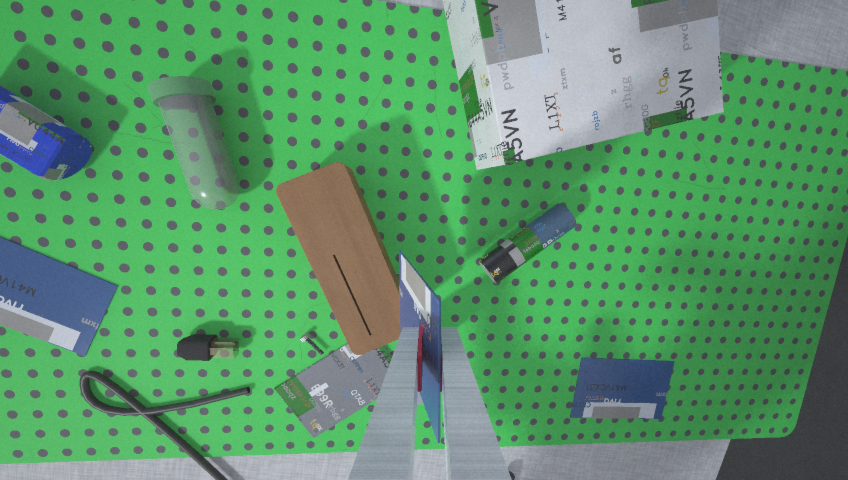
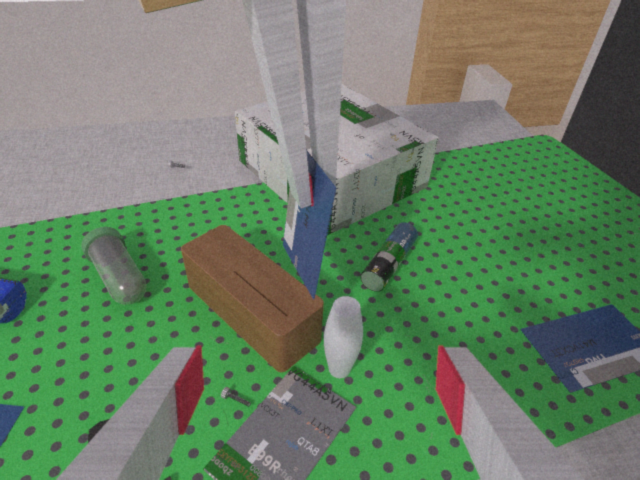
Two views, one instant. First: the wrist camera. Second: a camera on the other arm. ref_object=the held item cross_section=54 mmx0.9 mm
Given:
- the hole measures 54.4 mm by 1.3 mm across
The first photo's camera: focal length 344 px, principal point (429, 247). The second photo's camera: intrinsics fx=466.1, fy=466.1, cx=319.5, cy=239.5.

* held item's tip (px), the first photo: (400, 295)
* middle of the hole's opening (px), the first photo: (352, 296)
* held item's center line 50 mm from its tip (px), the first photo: (418, 331)
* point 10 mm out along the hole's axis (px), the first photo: (351, 301)
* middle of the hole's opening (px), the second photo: (259, 292)
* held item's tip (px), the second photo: (297, 271)
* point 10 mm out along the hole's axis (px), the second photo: (258, 282)
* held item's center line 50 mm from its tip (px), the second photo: (306, 212)
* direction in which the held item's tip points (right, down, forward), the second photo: [-0.14, 0.76, 0.64]
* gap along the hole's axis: 8.1 mm
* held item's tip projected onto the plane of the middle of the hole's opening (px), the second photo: (297, 279)
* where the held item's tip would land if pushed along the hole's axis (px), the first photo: (399, 291)
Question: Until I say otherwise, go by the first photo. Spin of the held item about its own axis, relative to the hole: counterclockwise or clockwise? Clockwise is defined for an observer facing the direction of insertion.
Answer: clockwise
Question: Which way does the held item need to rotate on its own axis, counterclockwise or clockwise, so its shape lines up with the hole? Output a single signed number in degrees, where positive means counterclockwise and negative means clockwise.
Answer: +21
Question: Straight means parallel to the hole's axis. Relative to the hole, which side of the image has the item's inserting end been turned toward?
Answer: Left
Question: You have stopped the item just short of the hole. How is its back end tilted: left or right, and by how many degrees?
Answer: Right, 6°
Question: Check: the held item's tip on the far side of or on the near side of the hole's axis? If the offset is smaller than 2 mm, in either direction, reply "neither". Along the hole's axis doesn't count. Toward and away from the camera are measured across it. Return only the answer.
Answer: near side
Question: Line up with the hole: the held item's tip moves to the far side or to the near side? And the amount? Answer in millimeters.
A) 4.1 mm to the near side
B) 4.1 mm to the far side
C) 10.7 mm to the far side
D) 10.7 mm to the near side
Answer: B
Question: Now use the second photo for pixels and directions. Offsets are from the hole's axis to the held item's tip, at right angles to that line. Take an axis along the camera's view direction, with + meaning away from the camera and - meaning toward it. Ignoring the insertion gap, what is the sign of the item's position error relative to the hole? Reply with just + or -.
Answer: +
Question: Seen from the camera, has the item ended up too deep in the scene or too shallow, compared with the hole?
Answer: Too deep
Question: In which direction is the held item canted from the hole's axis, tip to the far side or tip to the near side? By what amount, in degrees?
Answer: near side, 1 degree
